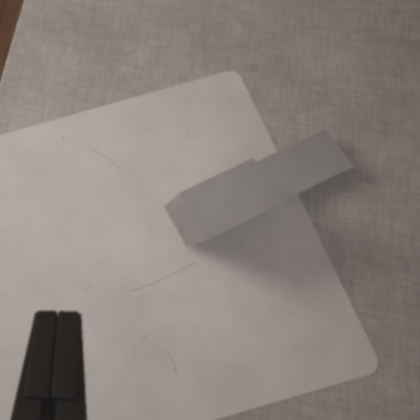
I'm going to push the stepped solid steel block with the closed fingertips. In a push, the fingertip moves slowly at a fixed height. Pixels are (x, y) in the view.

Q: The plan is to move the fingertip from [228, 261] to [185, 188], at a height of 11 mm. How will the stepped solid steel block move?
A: It slides, and turns clockwise by about 35° (seen from above).
